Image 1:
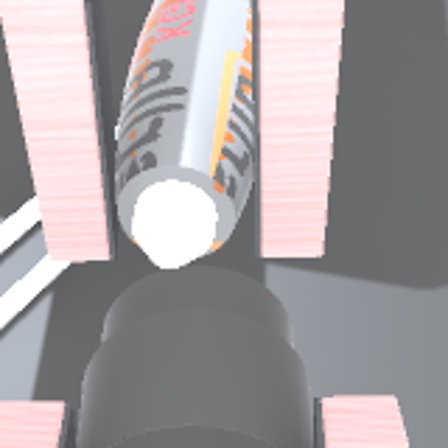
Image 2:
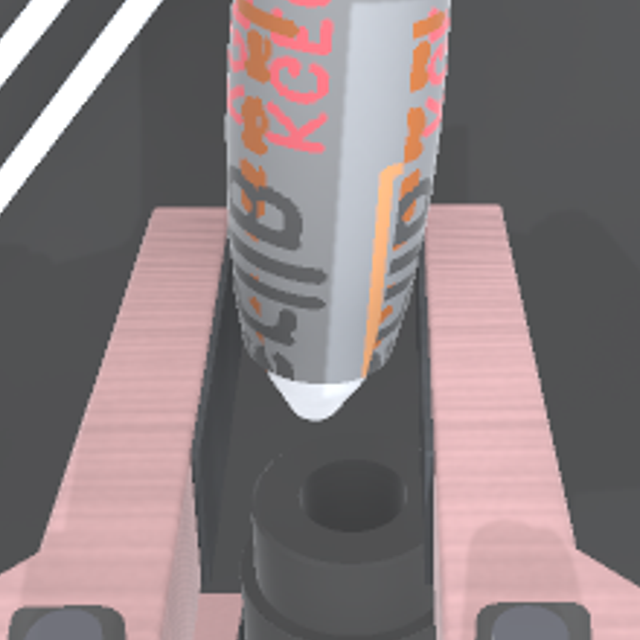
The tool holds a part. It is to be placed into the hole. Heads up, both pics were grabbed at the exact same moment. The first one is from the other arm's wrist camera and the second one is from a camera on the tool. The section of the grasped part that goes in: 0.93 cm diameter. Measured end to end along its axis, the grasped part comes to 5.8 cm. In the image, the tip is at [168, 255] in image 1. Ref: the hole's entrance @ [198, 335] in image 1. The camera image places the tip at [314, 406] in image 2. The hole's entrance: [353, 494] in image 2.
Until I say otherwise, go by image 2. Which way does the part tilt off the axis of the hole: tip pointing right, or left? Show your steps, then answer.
Tip at [314, 406]
30 mm back along its center line: [333, 121]
If it were straight, that would be at [302, 121]
The difference has a component of 30.6 px right
At about 11.77 px/mm, that's 30.6 / 11.77 = 2.6 mm
Its rear end leans asin(2.6 / 30) = 5° that way, so its tip points left
So: Left
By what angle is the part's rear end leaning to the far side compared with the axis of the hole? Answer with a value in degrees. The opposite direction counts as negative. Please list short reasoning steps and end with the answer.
If it were straight, the part would be seen about 53° from end-on
It's seen about 53° from end-on
Its rear end leans 53 - 53 = 0°
So: 0
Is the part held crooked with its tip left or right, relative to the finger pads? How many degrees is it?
5° left
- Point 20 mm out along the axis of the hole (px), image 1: [200, 217]
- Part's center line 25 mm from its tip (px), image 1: [192, 126]
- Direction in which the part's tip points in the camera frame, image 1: [-0.09, 0.66, -0.75]
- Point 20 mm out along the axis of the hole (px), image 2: [348, 324]
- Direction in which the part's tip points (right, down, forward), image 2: [-0.07, 0.89, 0.44]
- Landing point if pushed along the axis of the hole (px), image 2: [317, 503]
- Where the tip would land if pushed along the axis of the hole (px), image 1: [165, 326]
